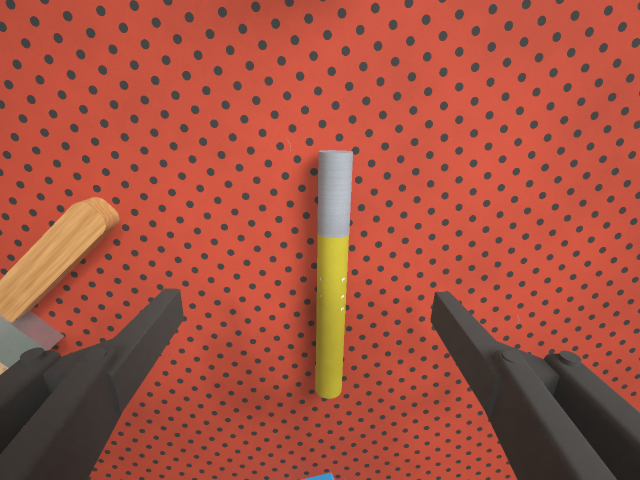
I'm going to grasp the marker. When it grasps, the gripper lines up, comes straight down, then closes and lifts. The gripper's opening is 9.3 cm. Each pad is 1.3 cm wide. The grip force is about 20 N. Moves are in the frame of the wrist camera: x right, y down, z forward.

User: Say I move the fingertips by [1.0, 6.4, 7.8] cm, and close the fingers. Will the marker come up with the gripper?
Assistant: Yes.

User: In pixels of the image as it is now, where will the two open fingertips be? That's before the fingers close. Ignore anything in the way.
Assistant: [252, 386] and [405, 386]

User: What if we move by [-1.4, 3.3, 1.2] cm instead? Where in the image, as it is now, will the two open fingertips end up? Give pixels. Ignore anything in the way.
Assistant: [160, 380] and [388, 381]

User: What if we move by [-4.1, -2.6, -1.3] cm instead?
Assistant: [42, 233] and [324, 237]

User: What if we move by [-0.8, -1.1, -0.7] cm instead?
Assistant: [149, 277] and [416, 280]

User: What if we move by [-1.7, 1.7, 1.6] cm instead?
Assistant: [157, 338] and [380, 340]

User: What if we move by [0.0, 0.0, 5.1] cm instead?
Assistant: [223, 285] and [399, 287]

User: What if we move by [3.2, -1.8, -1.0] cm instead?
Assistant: [264, 257] and [534, 260]

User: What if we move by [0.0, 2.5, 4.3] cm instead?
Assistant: [218, 337] and [403, 339]

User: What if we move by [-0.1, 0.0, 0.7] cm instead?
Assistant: [185, 301] and [423, 303]
